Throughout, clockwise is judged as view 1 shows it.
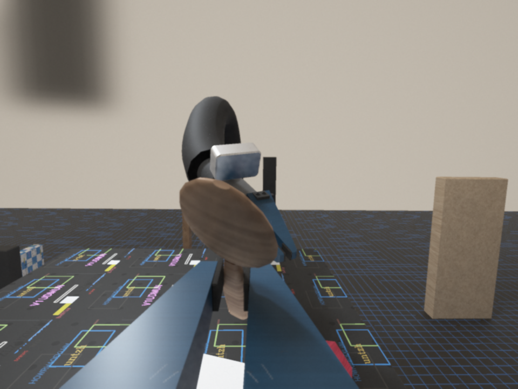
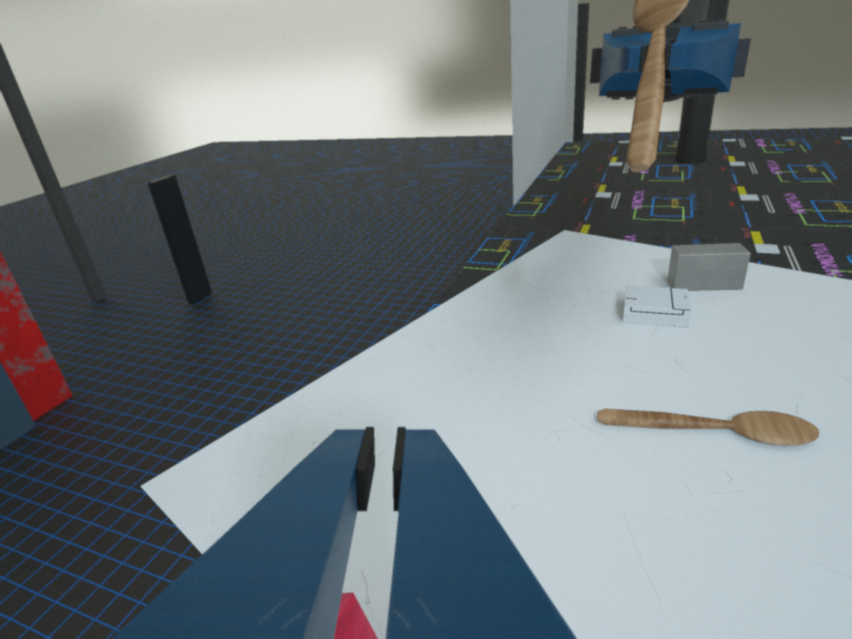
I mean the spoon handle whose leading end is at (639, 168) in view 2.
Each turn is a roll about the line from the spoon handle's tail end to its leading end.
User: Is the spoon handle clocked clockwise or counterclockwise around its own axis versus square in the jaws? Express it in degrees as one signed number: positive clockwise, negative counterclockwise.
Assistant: 26

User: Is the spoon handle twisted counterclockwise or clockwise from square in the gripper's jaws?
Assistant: Clockwise
